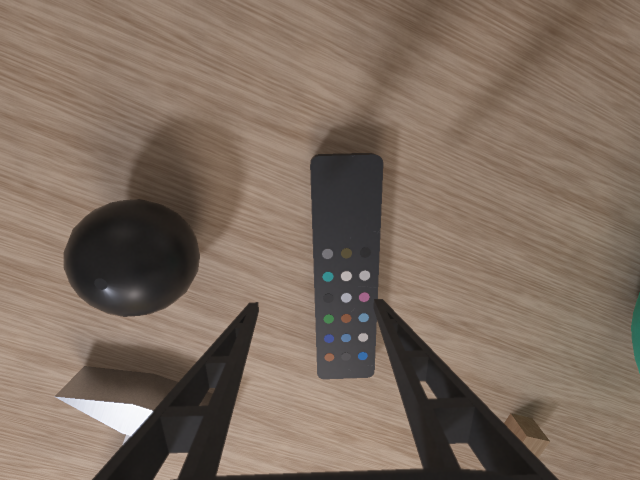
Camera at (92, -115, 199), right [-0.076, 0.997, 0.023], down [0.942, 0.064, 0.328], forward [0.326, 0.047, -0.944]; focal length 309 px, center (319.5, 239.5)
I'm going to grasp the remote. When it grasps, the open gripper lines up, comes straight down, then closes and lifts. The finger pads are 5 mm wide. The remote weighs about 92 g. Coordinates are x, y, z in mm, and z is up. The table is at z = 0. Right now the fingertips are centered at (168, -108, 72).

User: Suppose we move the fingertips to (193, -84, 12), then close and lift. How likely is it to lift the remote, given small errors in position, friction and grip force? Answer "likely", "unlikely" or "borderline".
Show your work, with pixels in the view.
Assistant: Open fingertips: (307, 293) and (386, 291)
Their height above the table: 12 mm
Way in: clear.
The fingers overlap it by 5 mm from their tips.
Width at the pads: 41 mm
Once gripped, the pads press on it head-on.
Weight: about 92 g
Center of mass: (345, 275), 11 mm horizontally from the middle of where it's gripped
The pads can hold that.
Answer: likely
